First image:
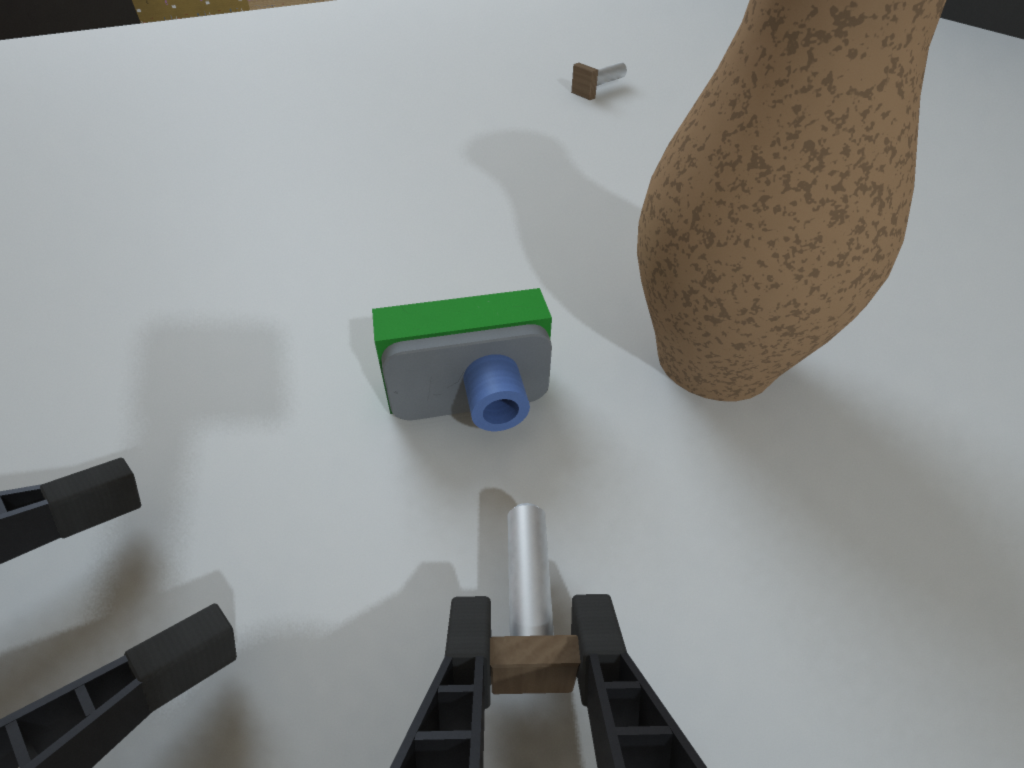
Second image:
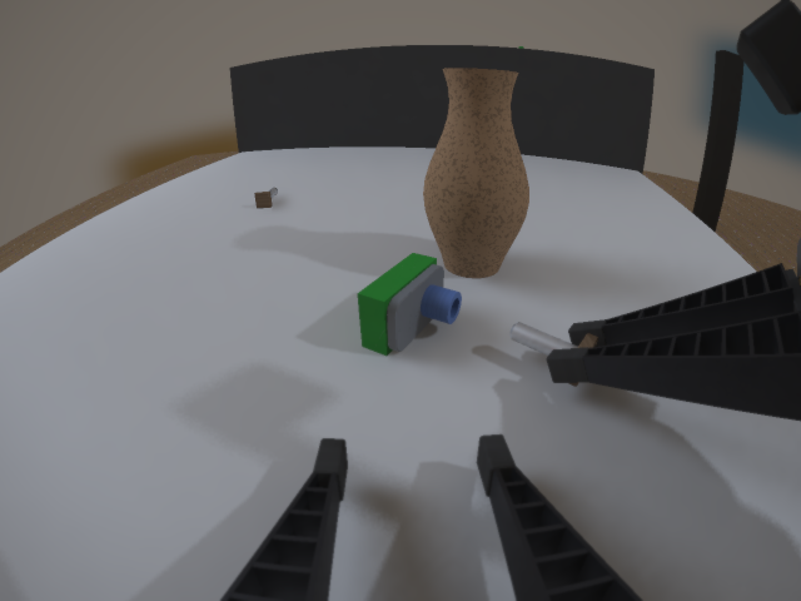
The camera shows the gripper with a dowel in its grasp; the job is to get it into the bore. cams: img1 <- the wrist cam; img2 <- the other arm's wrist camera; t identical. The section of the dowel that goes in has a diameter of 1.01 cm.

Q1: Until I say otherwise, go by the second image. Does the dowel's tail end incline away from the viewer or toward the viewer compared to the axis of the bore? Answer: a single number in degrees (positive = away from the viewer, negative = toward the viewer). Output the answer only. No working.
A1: -9

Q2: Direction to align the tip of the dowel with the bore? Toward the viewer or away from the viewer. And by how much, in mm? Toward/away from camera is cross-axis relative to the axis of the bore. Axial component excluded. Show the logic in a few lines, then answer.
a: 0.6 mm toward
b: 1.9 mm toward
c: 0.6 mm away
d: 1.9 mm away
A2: The second image: tip at (512, 329), bore at (454, 308)
The first image: tip at (526, 509), bore at (500, 411)
Let g be the gap along the axis, d the offset away from the second image's camera, and s the offset downward in the second image
s ≈ 2.2 mm
In the second image it looks 31.9 mm out along the axis: 0.95 g + 0.32 d = 31.9
In the first image it looks -0.2 mm across the axis (right is positive): 0.72 d - 0.7 s = -0.2
Solving: g = 33.0 mm, d = 1.9 mm
Answer: b

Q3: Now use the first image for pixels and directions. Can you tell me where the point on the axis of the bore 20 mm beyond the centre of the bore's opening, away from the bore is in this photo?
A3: (515, 464)

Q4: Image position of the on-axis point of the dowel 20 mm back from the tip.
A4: (529, 581)

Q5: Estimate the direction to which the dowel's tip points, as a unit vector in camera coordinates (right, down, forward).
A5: [-0.02, -0.72, 0.69]

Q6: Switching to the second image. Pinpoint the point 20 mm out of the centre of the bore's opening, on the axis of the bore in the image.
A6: (489, 318)

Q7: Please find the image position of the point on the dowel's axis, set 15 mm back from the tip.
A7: (538, 340)

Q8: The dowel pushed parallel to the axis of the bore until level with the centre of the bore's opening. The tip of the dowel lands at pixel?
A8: (454, 312)

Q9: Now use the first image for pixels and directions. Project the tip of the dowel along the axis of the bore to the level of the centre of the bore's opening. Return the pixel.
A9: (501, 417)
